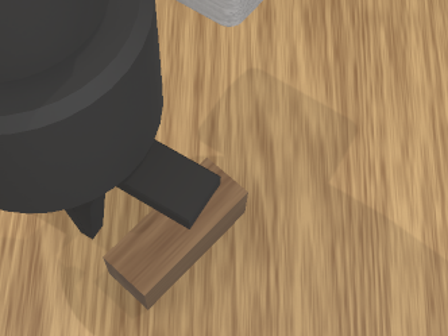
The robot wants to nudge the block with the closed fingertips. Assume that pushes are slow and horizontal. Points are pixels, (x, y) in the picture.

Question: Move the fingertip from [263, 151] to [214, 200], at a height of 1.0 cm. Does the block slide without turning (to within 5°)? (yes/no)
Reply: yes
